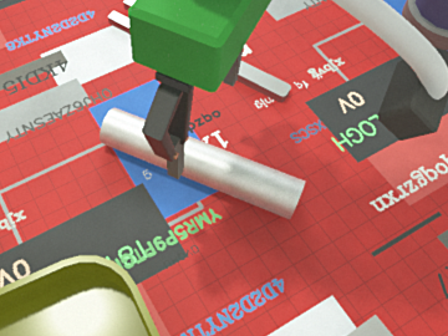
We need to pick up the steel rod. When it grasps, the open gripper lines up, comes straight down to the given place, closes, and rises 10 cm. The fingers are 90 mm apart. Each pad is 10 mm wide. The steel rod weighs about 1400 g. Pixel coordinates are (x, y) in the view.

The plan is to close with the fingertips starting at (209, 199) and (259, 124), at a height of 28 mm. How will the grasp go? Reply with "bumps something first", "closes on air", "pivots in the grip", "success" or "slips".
slips
